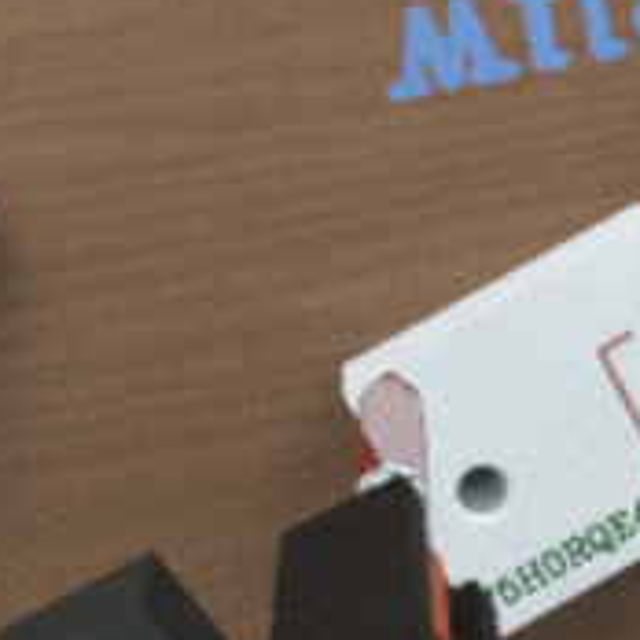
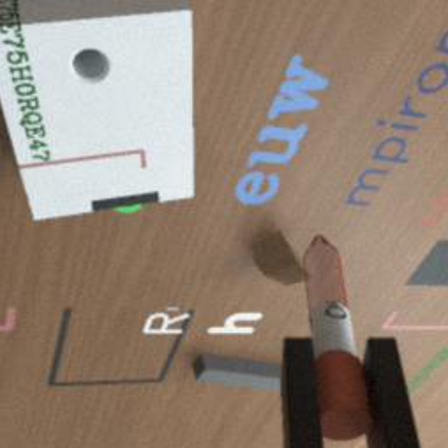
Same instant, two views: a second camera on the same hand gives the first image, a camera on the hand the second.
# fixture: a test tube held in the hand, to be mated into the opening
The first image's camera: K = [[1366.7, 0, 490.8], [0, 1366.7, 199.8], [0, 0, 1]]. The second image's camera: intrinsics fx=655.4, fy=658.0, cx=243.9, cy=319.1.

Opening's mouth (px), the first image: (483, 492)
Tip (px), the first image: (389, 378)
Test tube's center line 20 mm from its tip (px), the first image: (392, 460)
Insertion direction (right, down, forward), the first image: [-0.10, -0.07, 0.99]
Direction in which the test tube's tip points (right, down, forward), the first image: [-0.09, -0.38, 0.92]
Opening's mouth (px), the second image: (90, 66)
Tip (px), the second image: (318, 238)
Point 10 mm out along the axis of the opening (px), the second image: (94, 85)
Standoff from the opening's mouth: 80.6 mm
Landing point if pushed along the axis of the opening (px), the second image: (234, 53)
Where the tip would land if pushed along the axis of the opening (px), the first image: (377, 295)
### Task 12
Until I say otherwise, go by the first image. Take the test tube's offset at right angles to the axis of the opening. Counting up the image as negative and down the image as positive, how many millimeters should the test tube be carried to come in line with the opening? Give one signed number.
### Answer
+39.6 mm
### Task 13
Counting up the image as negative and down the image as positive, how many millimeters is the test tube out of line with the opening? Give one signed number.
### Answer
-39.6 mm
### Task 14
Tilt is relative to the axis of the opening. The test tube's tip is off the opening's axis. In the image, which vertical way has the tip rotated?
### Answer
Up
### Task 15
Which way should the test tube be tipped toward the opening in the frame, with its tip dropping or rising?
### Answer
dropping
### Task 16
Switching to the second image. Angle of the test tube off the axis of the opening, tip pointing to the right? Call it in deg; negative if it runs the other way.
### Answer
+13
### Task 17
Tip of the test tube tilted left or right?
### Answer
Right
